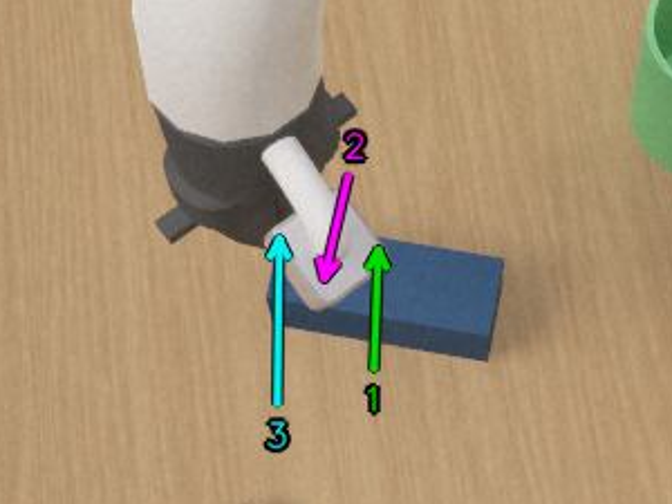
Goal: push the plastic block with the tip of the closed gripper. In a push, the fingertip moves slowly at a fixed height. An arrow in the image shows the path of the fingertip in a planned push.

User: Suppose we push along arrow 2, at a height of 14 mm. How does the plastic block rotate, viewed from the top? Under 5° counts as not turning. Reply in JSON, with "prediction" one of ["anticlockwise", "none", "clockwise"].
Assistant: {"prediction": "anticlockwise"}
